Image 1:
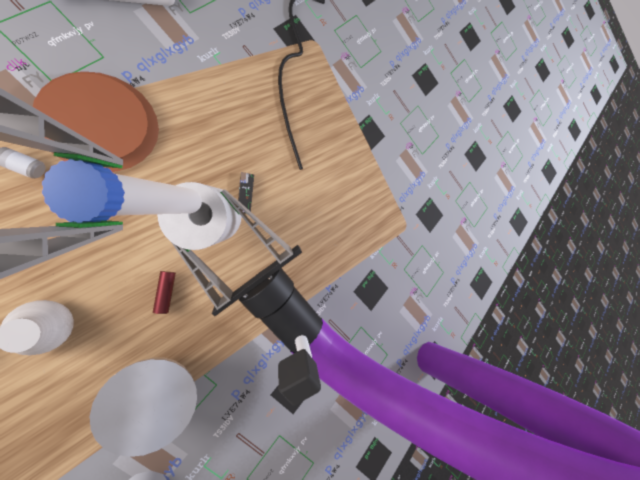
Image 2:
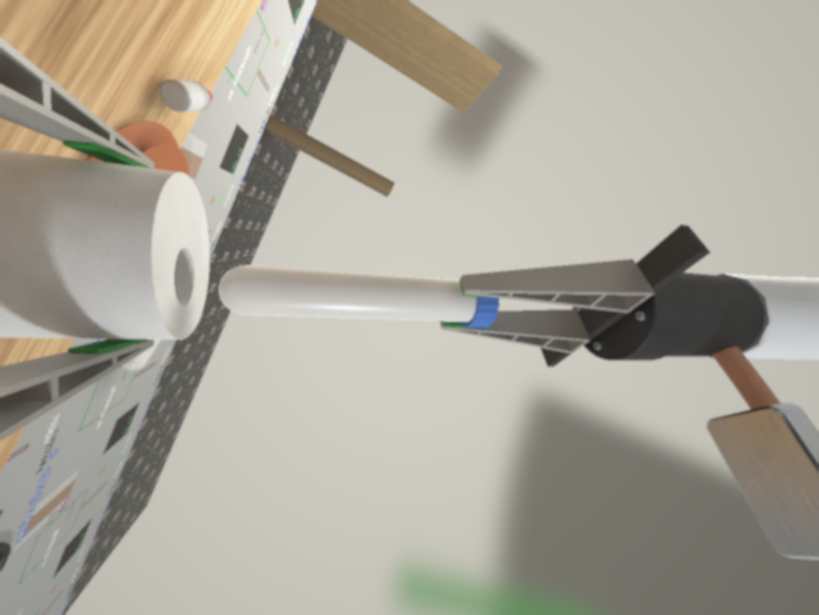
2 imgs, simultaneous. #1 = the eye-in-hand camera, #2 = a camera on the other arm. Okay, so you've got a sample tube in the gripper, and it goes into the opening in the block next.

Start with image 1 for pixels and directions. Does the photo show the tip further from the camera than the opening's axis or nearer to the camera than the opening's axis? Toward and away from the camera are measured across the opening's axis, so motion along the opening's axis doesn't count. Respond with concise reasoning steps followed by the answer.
Image 1: tip at [192, 201], opening at [200, 213]
Image 2: tip at [219, 289], opening at [184, 276]
Let g be the gap along the axis, d the offset away from image 1's camera, and s the offset downward in image 1
s ≈ -11.4 mm
In image 1 it looks 5.3 mm out along the axis: 0.34 g + 0.94 d + 0.06 s = 5.3
In image 2 it looks 12.8 mm out along the axis: 0.96 g + 0.17 d - 0.24 s = 12.8
Solving: g = 10.0 mm, d = 2.8 mm
So: Further
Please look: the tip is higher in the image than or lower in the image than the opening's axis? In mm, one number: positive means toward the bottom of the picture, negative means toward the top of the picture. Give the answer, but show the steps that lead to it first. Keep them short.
Tip at [192, 201], opening at [200, 213]
Gap along the axis ≈ 10.1 mm
Pushed straight in, it lands at [197, 201]
Its miss has a component of 12.0 px toward the top of the picture
Scale that way ≈ 1.05 px/mm
Offset = 12.0 / 1.05 = 11.4 mm
So: -11.4
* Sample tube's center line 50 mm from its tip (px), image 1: [165, 199]
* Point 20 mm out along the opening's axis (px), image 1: [191, 214]
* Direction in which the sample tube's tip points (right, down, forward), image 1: [-0.07, -0.11, 0.99]
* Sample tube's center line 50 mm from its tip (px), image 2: [337, 294]
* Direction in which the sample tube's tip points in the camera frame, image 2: [-0.96, -0.04, -0.28]
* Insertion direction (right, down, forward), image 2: [-0.96, -0.04, -0.28]
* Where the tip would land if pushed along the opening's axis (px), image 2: [193, 287]
